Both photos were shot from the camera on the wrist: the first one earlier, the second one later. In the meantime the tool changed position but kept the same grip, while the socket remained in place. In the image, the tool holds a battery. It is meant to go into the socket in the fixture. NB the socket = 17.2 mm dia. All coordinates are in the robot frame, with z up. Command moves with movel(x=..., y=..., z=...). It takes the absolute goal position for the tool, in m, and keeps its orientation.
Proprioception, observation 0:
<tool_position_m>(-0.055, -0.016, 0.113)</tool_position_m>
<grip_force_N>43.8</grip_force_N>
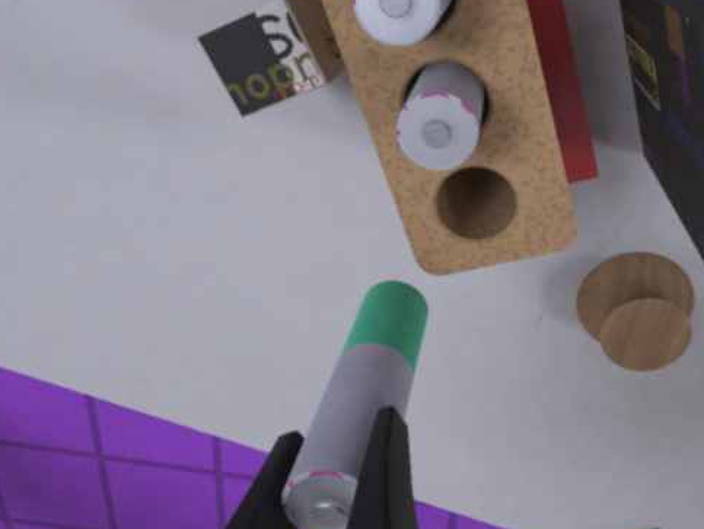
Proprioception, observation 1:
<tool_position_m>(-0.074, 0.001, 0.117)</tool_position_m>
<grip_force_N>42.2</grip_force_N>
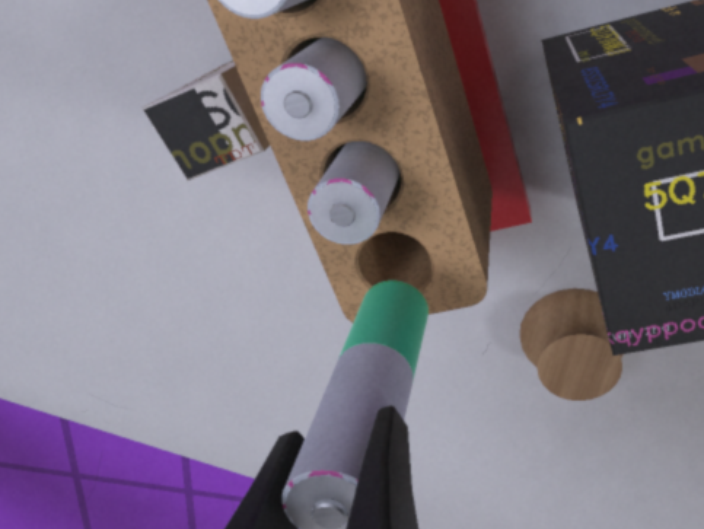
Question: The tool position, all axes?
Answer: (-0.074, 0.001, 0.117)

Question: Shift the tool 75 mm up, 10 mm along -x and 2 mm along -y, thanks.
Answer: movel(x=-0.084, y=-0.001, z=0.192)

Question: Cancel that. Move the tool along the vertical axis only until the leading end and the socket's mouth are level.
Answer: movel(x=-0.074, y=0.001, z=0.103)
